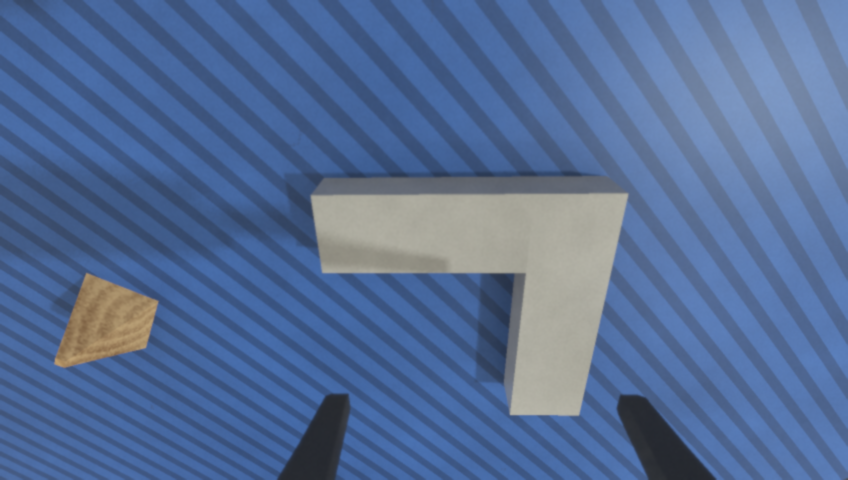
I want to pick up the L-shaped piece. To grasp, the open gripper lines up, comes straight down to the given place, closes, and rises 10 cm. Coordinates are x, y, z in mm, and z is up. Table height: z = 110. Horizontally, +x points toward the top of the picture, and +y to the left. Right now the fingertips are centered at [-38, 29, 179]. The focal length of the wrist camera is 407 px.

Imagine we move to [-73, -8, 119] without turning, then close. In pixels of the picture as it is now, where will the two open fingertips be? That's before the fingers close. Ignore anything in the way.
[477, 343] and [632, 343]

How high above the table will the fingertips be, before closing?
9 mm

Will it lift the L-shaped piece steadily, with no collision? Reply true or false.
true
